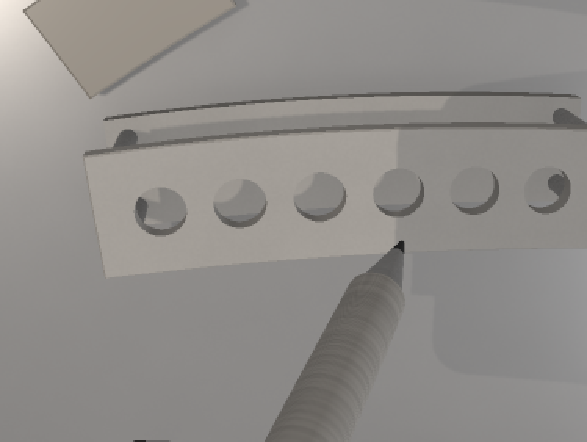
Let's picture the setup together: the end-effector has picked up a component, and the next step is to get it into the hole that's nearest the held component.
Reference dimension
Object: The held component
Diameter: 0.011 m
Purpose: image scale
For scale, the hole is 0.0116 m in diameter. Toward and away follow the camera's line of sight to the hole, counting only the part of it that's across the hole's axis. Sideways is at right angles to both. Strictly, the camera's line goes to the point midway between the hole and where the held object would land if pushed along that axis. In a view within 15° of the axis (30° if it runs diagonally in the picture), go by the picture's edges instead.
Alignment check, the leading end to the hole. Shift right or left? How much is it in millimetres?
Right, 4.6 mm
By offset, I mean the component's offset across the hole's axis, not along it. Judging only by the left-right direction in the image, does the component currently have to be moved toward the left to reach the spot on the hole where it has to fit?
No
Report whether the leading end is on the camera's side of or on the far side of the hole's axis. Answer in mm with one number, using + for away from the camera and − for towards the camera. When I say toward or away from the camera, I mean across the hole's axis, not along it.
3.6
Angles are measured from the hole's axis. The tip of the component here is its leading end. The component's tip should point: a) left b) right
a
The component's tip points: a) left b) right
b
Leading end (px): (401, 243)
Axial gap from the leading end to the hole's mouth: 16.1 mm
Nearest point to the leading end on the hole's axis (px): (414, 218)
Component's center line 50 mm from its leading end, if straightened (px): (463, 367)
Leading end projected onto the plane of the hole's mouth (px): (387, 216)
